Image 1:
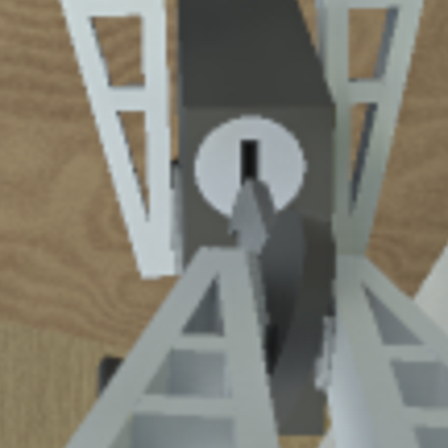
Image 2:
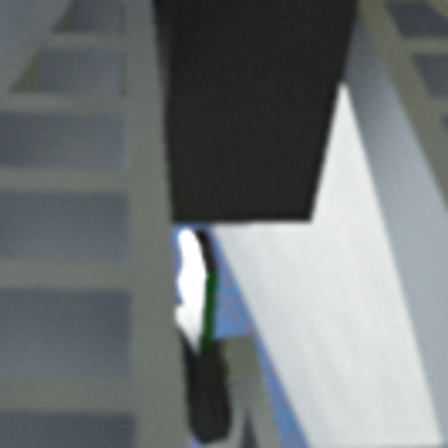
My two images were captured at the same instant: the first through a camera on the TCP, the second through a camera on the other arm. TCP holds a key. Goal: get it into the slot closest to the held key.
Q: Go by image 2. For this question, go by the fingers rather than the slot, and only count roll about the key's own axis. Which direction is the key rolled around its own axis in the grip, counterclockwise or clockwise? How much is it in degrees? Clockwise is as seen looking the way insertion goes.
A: clockwise, 14°
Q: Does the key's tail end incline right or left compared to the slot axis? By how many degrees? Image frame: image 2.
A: right, 3°
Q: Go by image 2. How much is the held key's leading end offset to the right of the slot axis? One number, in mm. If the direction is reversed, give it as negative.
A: -1.2
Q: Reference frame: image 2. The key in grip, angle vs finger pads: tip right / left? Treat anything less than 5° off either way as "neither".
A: neither
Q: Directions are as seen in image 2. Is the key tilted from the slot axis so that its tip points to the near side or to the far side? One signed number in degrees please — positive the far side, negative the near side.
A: -1
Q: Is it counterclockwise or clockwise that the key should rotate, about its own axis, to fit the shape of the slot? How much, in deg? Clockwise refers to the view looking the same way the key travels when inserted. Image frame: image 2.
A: counterclockwise, 19°
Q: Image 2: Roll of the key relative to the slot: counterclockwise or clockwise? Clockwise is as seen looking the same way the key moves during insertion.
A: clockwise
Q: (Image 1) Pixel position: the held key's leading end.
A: [244, 200]
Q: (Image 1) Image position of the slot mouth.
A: [249, 168]
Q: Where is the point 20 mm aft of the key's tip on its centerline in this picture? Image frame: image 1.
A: [263, 267]
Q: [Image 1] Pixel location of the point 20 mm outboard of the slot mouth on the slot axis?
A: [259, 227]
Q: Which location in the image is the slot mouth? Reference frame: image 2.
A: [218, 175]
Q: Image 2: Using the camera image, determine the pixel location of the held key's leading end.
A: [200, 236]
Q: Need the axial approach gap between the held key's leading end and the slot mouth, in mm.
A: 11.9 mm
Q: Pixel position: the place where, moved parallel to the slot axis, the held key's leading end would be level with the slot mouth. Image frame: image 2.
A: [208, 176]
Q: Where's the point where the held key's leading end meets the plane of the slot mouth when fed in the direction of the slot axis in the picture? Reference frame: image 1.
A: [239, 167]
